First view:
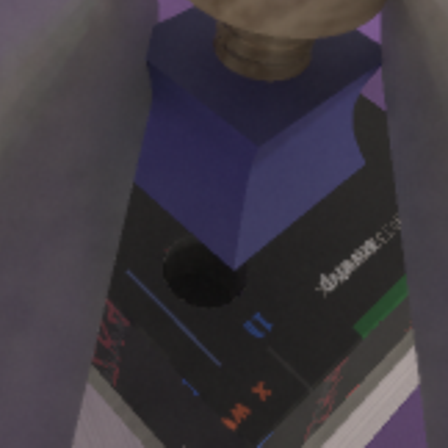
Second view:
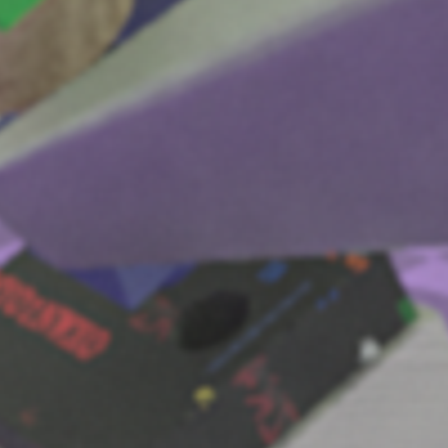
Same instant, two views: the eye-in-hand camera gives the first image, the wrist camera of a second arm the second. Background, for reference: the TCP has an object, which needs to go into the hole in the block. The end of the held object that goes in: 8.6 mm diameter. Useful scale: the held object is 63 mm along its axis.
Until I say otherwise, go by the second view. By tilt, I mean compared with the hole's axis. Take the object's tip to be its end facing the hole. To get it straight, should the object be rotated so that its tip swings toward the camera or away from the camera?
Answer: Toward the camera

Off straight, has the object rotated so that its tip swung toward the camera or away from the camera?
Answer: Away from the camera

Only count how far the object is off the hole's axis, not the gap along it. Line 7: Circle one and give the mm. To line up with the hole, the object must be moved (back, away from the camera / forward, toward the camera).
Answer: Forward, toward the camera, 2.2 mm

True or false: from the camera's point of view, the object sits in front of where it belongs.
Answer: False

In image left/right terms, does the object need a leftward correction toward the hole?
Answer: No

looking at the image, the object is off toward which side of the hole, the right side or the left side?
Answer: the left side

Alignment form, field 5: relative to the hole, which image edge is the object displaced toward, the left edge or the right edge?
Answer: Left edge
